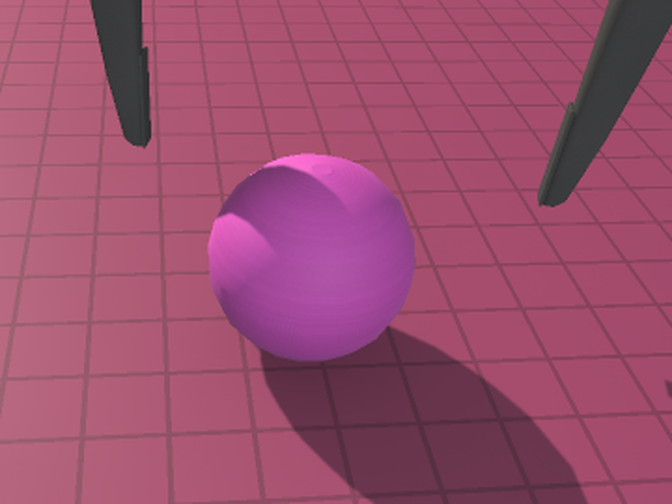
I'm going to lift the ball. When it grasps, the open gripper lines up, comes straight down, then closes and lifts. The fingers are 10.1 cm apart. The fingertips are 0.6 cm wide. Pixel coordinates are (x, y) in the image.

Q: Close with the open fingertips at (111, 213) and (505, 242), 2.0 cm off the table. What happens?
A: It slips out as the fingers close.
